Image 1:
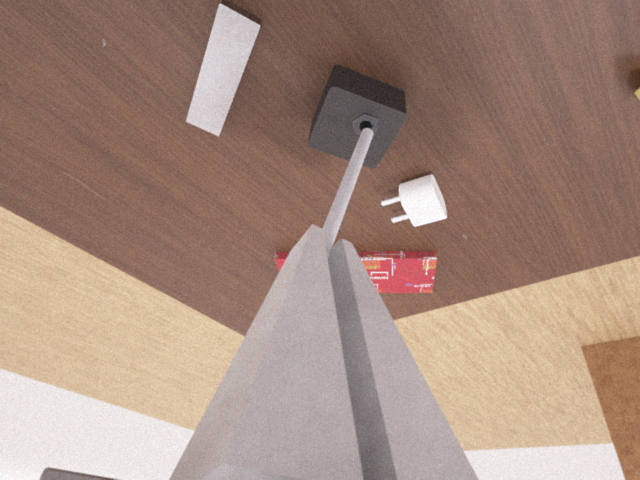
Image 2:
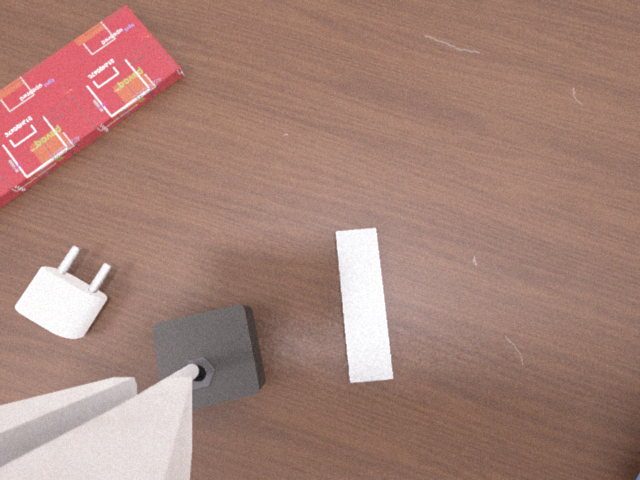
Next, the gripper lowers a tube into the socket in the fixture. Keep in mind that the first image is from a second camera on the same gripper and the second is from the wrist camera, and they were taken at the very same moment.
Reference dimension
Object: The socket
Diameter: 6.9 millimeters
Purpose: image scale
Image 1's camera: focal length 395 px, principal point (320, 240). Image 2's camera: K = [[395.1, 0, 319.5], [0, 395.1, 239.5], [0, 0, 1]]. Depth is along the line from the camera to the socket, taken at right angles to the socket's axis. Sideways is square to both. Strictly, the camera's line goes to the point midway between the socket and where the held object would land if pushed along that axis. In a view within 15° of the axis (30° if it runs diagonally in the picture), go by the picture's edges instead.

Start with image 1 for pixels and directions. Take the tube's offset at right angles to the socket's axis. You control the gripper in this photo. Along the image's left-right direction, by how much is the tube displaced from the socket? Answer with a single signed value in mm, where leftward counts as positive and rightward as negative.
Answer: -1.1 mm
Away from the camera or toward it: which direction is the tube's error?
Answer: Away from the camera.
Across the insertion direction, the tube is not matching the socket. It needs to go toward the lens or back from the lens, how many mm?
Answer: Toward the lens, 2.3 mm.
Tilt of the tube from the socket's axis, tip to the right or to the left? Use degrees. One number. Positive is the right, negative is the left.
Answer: +11
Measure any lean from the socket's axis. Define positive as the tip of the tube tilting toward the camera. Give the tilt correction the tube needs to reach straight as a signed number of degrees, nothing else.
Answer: 4
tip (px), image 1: (367, 133)
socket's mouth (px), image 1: (365, 126)
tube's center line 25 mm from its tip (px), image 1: (357, 160)
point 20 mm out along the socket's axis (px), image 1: (364, 150)
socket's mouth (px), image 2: (197, 373)
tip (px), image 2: (191, 371)
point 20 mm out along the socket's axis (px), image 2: (182, 381)
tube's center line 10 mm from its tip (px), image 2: (188, 373)
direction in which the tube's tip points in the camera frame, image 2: [-0.19, 0.23, 0.95]
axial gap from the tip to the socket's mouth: 2.6 mm
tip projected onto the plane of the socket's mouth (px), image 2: (193, 370)
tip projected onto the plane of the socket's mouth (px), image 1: (367, 130)
